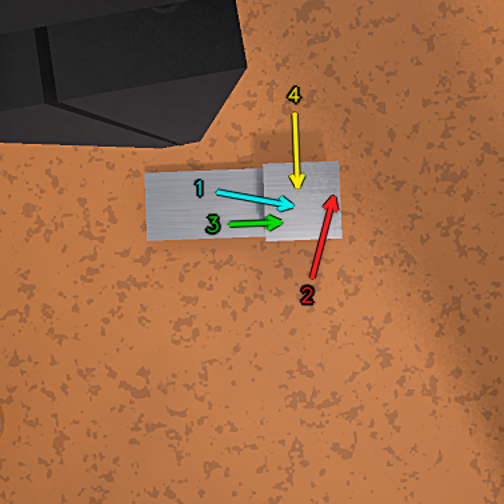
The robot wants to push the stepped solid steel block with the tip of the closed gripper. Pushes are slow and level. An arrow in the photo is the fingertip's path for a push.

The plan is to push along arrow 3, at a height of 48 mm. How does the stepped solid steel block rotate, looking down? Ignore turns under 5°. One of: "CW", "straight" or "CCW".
CCW

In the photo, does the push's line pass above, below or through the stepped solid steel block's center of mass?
Below it

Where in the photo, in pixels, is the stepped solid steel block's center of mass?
(270, 202)

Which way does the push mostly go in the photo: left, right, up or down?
right

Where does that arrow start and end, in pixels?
From (230, 224) to (279, 222)
